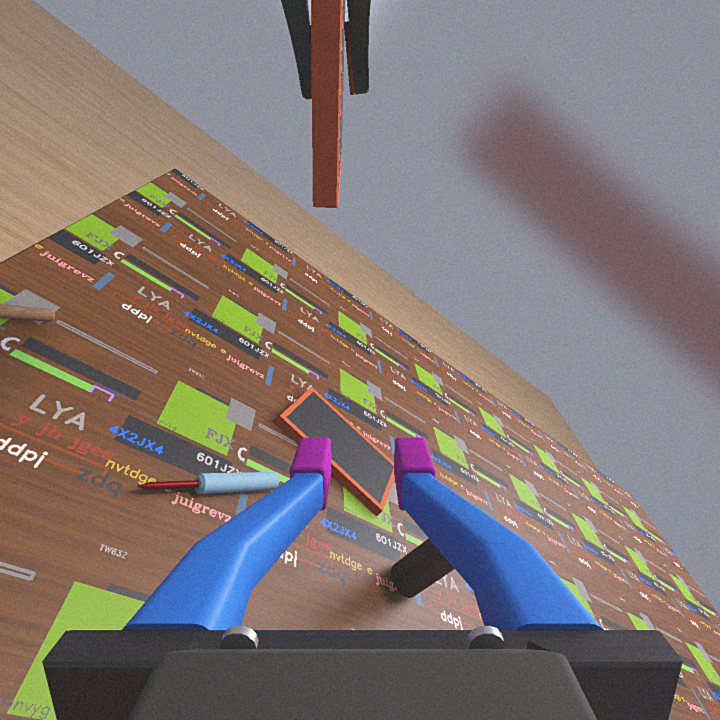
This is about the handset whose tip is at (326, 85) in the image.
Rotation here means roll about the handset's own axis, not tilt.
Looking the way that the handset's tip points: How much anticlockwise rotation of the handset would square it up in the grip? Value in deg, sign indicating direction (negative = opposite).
-8.1

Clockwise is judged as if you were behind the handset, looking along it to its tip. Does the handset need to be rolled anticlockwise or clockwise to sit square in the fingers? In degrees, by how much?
8.1 degrees clockwise

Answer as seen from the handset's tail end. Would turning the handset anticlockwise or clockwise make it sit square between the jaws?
Clockwise
